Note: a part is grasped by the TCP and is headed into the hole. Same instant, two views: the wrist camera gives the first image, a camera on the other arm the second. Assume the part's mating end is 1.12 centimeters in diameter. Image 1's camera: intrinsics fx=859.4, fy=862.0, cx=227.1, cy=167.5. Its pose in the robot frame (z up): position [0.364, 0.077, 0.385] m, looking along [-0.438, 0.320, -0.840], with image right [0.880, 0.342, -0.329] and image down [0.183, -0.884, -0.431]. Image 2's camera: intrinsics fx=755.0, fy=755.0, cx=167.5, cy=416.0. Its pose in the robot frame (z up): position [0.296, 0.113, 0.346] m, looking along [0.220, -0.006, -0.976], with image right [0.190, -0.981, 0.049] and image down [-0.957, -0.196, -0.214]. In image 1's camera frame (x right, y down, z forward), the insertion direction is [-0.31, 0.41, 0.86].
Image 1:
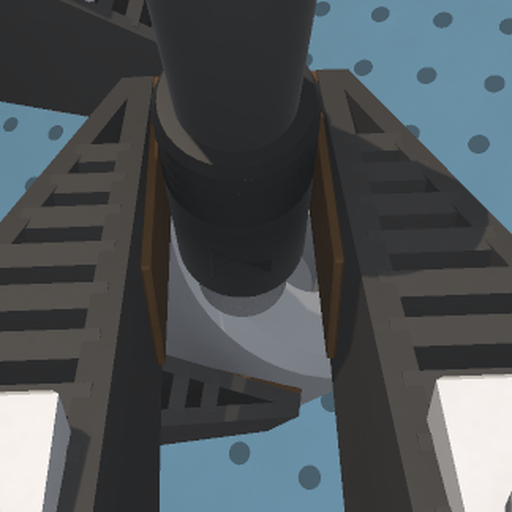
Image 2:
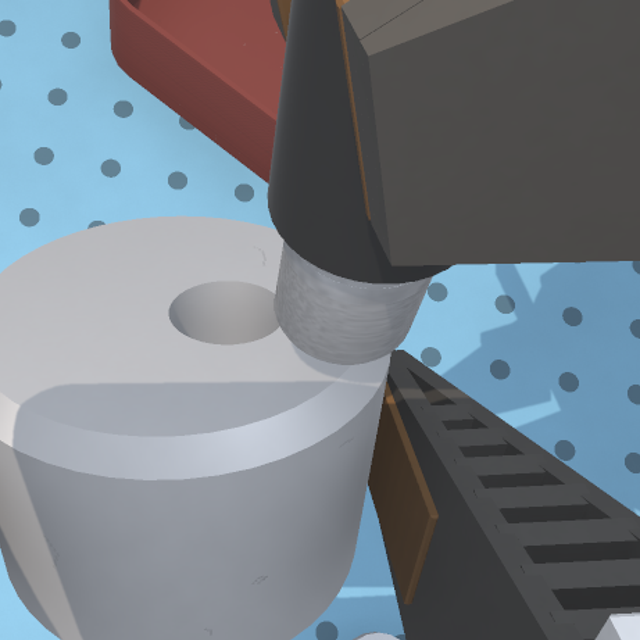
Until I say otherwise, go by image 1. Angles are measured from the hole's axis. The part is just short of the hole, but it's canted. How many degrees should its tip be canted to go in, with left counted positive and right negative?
+19.8°
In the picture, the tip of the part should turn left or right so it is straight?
left
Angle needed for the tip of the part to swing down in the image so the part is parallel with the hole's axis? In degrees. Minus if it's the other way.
-2.4
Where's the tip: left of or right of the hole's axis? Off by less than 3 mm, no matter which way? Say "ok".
Left
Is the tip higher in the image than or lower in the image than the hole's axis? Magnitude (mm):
Lower, 6.7 mm
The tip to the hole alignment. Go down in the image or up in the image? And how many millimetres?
Up, 6.7 mm
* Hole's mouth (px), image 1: (308, 252)
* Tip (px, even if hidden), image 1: (242, 275)
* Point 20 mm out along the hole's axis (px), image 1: (373, 197)
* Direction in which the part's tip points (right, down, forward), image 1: [0.03, 0.47, 0.88]
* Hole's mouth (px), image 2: (226, 310)
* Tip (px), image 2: (341, 311)
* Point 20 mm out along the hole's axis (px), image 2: (228, 102)
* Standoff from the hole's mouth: 6.4 mm
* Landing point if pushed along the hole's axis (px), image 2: (333, 372)
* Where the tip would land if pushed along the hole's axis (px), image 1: (226, 290)
